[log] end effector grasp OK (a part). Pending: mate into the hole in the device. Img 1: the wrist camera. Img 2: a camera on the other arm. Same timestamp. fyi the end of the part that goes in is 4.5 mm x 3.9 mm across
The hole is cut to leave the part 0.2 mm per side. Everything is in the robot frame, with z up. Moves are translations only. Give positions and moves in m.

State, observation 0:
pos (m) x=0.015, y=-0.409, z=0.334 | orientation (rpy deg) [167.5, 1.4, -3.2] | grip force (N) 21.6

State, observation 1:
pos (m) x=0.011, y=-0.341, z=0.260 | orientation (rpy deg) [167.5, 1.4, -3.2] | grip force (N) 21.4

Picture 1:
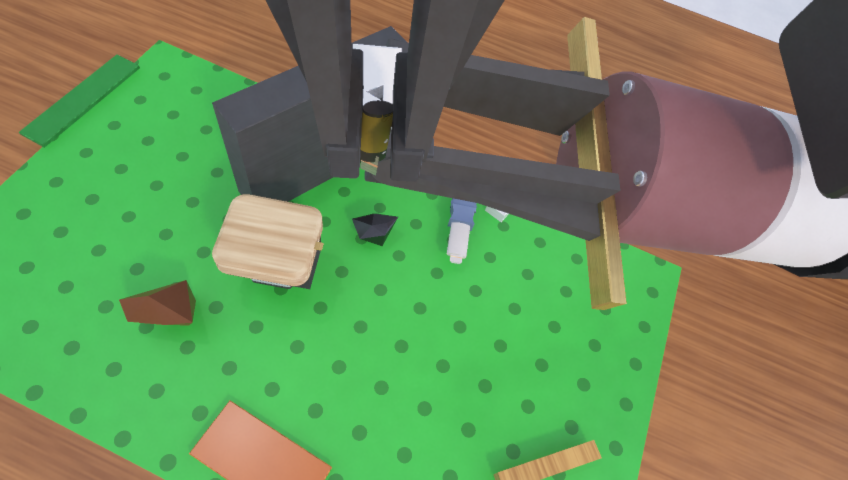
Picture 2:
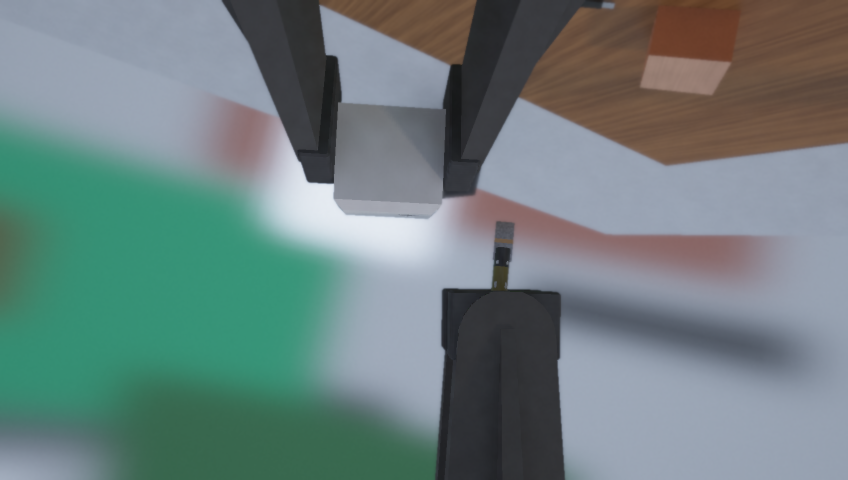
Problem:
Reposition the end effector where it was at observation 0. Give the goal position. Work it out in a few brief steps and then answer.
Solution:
Now at x=0.011, y=-0.341, z=0.260
Move by x=0.004, y=-0.068, z=0.074
x: 0.011 + 0.004 = 0.015
y: -0.341 - 0.068 = -0.409
z: 0.260 + 0.074 = 0.334
=> x=0.015, y=-0.409, z=0.334
